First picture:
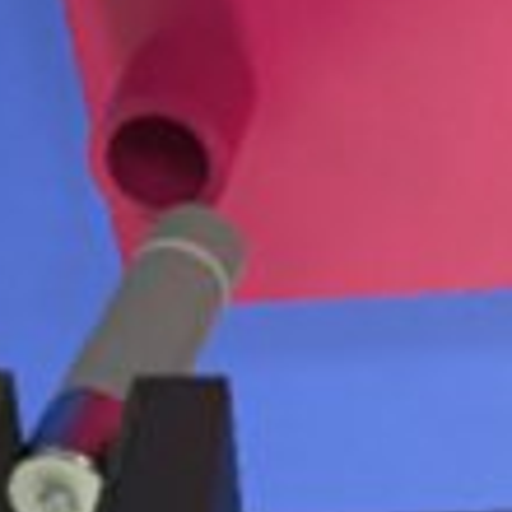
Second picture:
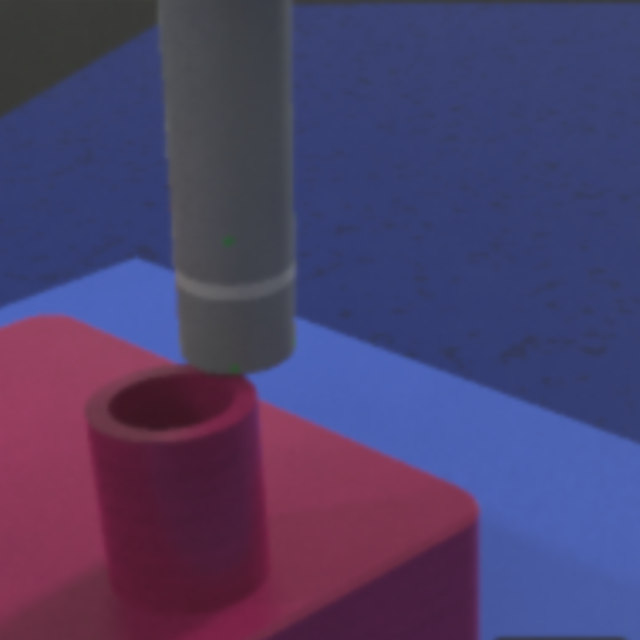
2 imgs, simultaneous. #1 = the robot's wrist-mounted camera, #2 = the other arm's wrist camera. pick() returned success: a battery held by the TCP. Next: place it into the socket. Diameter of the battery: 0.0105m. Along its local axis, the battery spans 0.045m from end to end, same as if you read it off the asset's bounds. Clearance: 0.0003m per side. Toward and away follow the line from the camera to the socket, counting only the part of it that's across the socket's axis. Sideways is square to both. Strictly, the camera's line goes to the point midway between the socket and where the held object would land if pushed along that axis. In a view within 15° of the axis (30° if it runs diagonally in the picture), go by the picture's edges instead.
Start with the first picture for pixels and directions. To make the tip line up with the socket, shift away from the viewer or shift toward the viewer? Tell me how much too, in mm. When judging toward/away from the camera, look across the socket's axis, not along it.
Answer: 7.2 mm toward

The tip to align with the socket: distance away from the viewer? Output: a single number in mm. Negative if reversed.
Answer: -7.2

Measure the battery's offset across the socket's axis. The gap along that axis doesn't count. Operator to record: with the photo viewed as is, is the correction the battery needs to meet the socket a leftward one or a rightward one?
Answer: Leftward

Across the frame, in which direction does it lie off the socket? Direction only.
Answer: right

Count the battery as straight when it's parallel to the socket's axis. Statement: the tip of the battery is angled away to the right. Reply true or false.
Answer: true

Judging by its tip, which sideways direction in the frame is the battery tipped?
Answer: Right
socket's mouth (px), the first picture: (157, 162)
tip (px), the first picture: (199, 247)
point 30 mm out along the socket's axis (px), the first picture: (86, 319)
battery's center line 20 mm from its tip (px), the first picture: (142, 351)
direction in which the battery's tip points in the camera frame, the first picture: [0.13, -0.37, 0.92]
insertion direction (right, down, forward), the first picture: [0.05, -0.37, 0.93]
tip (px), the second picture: (237, 350)
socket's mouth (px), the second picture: (170, 401)
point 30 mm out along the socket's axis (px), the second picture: (131, 47)
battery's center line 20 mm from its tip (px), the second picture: (229, 136)
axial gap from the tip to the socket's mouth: 0.5 mm
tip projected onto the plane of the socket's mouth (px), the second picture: (238, 355)
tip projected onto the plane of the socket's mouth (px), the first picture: (200, 244)

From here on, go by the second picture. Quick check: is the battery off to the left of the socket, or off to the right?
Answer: It's off to the right.

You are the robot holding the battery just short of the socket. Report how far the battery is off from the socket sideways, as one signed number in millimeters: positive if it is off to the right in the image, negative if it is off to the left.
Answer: +6.3 mm
